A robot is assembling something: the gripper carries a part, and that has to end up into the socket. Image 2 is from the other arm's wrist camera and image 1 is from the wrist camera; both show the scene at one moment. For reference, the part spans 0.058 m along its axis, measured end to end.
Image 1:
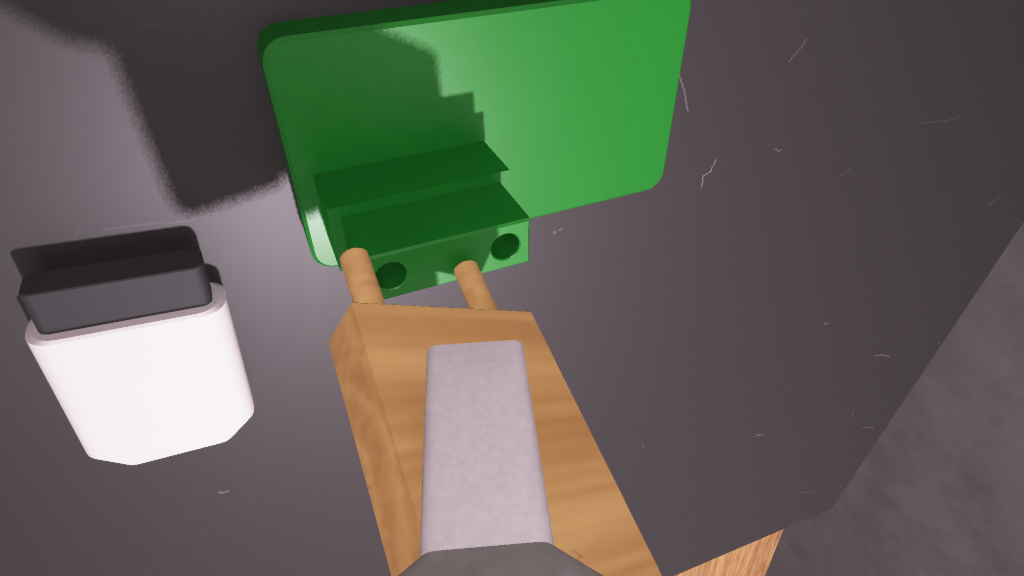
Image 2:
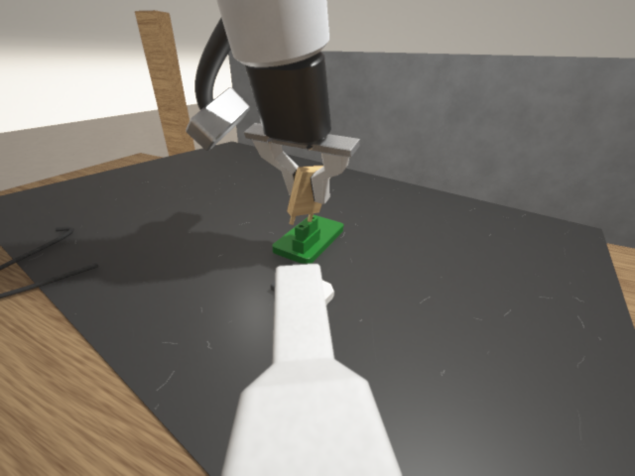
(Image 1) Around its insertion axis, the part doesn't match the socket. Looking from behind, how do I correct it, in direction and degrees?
Counter-clockwise by 28°
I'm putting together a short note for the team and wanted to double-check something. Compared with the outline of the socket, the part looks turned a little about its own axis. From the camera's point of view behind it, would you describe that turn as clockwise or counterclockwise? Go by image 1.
Clockwise
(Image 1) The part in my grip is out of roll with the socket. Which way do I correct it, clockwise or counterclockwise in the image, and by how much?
Counterclockwise, by 28°.
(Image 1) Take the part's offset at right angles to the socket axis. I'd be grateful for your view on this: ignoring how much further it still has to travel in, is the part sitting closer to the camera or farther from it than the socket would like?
closer
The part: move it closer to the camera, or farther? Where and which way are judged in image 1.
Farther
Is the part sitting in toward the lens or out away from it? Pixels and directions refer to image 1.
in
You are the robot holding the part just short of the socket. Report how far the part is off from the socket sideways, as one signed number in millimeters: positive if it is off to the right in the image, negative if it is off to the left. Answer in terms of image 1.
-5.2 mm
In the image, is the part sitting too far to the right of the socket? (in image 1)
No
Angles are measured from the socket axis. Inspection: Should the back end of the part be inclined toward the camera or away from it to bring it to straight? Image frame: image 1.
The back end should be inclined 14° toward the camera.
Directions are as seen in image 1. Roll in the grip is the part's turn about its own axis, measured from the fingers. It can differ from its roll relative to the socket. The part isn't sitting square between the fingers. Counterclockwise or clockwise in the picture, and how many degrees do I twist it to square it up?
Counterclockwise, 28°
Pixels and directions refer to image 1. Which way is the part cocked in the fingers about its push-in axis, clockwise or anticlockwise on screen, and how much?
clockwise, 28°
